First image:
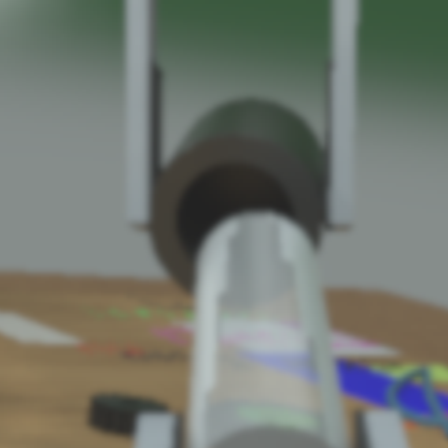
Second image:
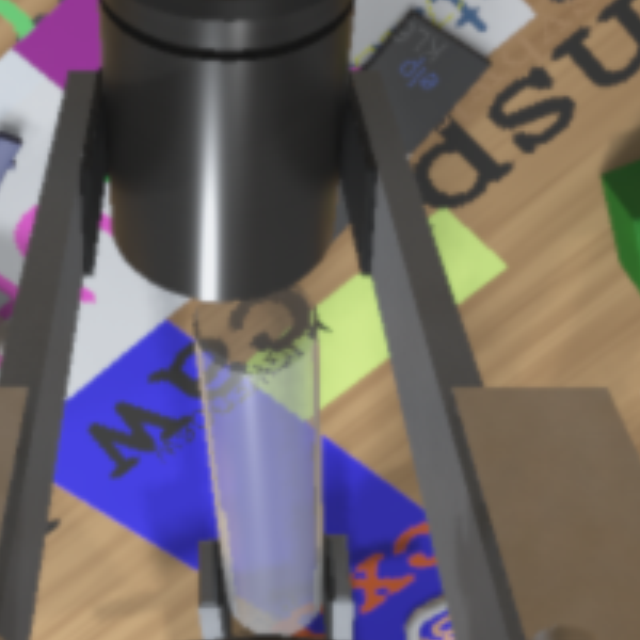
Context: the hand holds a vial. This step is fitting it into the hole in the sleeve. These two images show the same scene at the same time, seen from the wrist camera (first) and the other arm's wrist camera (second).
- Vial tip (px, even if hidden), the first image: (257,270)
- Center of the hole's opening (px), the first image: (234,222)
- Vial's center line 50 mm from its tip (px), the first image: (263,372)
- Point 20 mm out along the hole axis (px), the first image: (226,245)
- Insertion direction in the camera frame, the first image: [0.08, -0.36, 0.93]
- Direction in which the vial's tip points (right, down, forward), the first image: [0.00, -0.42, 0.91]
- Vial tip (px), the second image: (255,318)
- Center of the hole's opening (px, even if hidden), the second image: (222,220)
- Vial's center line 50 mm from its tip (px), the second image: (266,478)
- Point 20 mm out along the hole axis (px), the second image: (220,308)
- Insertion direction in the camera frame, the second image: [0.00, -0.77, -0.63]
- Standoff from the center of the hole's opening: 25.9 mm
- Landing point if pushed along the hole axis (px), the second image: (259,206)
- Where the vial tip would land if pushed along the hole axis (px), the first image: (265,238)
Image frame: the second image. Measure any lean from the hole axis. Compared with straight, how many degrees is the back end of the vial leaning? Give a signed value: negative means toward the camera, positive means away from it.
+3.8°
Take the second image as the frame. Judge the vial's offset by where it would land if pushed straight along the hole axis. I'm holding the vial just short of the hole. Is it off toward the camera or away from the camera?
It's off away from the camera.
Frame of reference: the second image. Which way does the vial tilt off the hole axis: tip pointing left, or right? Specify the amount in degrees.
Left, 4.2°
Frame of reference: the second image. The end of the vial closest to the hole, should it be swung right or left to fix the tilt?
It should be swung right.
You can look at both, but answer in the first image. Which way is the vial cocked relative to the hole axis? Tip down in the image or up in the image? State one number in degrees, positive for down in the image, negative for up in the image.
-3.5
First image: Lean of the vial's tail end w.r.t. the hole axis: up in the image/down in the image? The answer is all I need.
Down
